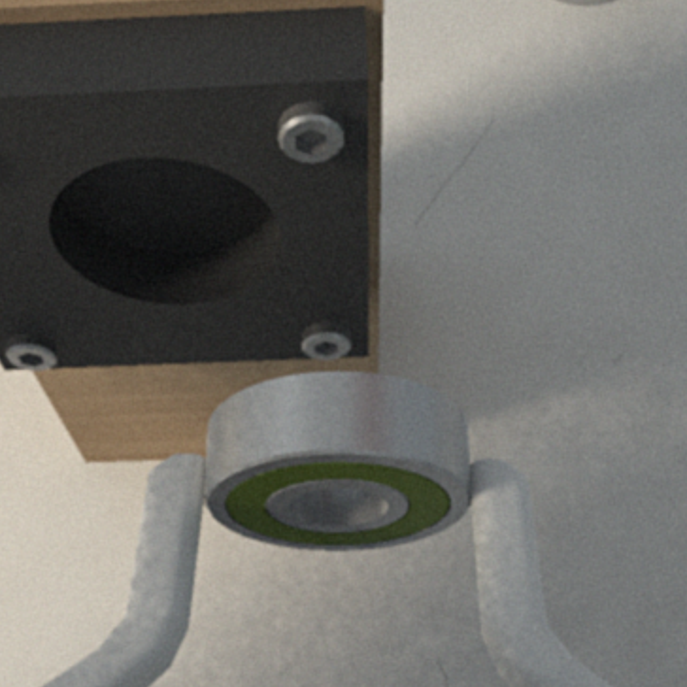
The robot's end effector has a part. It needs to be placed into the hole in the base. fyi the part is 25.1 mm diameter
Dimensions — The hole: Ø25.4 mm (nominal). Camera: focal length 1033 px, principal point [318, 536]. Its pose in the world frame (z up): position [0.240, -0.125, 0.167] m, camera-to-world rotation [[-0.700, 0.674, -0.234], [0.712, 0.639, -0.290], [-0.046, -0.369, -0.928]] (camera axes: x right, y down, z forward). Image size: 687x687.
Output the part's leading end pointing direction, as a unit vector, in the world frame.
[-0.71, -0.70, 0.03]
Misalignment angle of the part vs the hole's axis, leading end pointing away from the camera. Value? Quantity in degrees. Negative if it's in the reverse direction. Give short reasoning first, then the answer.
If it were straight, the part would be seen about 63° from end-on
It's seen about 64° from end-on
Its rear end leans 64 - 63 = 1° farther from the camera, so its leading end points closer to the camera
So: -1
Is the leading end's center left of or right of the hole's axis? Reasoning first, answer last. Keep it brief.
Leading end at [337, 435], hole at [166, 238]
Gap along the axis ≈ 27.2 mm
Pushed straight in, it lands at [331, 207]
Its miss has a component of 165.0 px right
Scale that way ≈ 9.22 px/mm
Offset = 165.0 / 9.22 = 17.9 mm
So: Right
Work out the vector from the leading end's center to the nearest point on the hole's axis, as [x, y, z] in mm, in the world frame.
[13.2, -13.0, -4.0]
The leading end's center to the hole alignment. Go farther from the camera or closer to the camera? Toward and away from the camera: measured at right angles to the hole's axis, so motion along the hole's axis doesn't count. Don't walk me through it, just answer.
Farther
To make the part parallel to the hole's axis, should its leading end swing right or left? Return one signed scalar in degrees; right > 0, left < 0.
-1
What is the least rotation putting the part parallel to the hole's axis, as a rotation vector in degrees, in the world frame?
[1, -1, 1]
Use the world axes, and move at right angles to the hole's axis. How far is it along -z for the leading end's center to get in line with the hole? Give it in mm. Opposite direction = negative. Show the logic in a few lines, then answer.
Move right ≈ -17.9 mm, along [-0.71, 0.70, -0.12]
Move farther from the camera ≈ 6.2 mm, along [0.08, -0.08, -0.99]
z: -17.9 × -0.12 + 6.2 × -0.99 = -4.0 mm
So: 4.0
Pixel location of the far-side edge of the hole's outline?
[173, 304]
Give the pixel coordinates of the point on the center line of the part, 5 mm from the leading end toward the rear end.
[337, 482]
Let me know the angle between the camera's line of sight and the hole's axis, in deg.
52°
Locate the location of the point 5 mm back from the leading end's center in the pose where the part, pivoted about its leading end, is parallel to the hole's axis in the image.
[338, 482]
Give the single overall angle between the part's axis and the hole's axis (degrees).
2°
